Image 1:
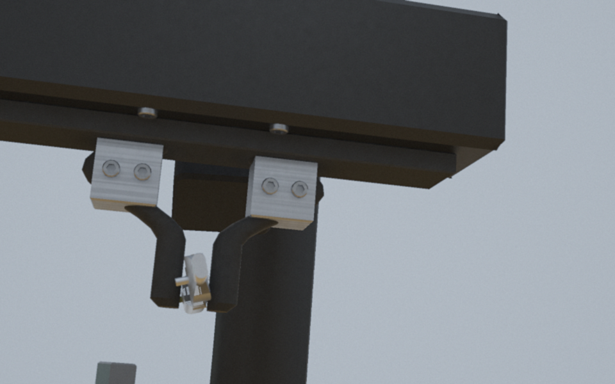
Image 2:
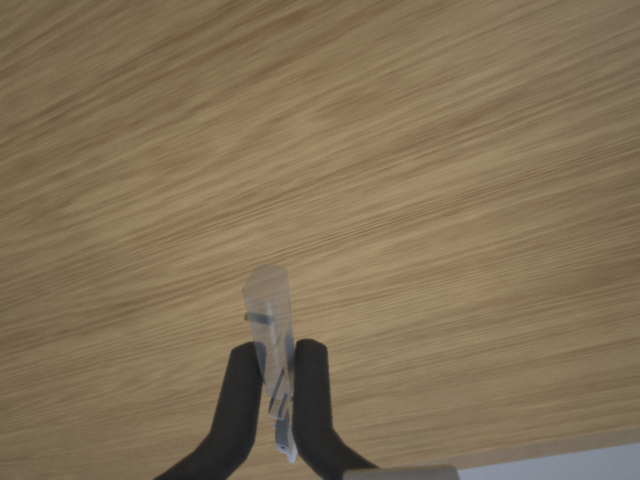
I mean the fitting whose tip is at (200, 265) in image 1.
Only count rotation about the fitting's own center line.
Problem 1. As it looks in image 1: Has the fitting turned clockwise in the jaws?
no
